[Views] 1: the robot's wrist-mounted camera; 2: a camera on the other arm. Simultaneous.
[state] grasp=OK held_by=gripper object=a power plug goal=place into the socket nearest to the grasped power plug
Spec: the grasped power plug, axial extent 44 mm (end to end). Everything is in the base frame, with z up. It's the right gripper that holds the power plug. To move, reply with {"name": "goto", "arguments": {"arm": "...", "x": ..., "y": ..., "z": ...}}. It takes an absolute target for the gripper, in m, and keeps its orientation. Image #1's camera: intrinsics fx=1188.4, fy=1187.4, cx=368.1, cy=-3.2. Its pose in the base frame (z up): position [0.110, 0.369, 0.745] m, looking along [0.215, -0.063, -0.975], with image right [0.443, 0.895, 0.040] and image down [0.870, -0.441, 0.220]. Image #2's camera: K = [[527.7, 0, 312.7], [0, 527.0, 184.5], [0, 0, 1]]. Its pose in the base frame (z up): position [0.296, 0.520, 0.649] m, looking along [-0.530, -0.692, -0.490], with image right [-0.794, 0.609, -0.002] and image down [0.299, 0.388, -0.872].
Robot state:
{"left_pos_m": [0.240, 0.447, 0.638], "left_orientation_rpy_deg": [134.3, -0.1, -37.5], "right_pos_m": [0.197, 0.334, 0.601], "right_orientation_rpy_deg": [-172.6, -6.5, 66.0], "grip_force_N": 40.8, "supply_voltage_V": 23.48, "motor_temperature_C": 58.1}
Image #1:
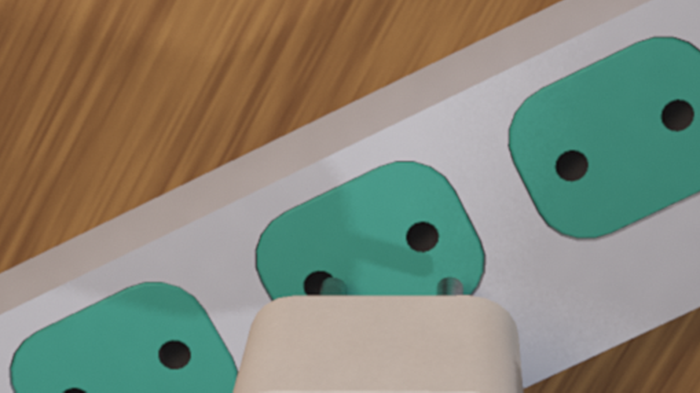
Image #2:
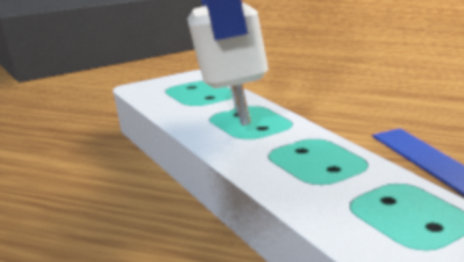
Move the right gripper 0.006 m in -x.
{"name": "goto", "arguments": {"arm": "right", "x": 0.191, "y": 0.334, "z": 0.601}}
